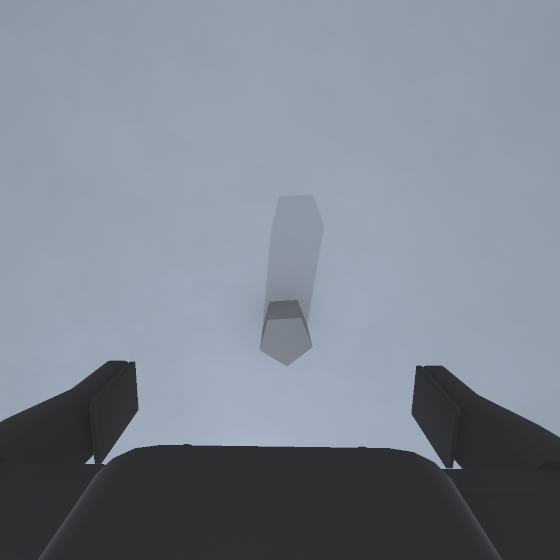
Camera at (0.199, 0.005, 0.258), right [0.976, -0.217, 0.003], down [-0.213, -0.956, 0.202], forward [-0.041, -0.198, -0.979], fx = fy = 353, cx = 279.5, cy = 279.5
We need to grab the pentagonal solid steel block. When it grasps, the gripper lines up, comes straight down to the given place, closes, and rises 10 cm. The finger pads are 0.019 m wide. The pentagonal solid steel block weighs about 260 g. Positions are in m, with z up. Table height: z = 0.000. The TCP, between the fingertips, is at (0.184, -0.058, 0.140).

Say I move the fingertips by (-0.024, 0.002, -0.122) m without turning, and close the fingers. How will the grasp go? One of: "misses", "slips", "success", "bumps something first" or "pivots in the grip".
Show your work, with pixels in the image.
Open fingertips: (172, 304) and (314, 306)
Their height above the table: 0.018 m
Way in: clear.
The fingers overlap it by 0.026 m from their tips.
They meet a corner or a slope.
That's too steep for friction to hold.
Answer: slips

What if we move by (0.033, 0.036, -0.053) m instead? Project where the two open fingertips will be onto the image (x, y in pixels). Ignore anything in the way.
(224, 251) and (430, 255)

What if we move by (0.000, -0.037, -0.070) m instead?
(204, 381) and (376, 384)

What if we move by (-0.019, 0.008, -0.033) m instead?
(121, 342) and (343, 345)

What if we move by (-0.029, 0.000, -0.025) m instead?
(96, 370) and (327, 374)
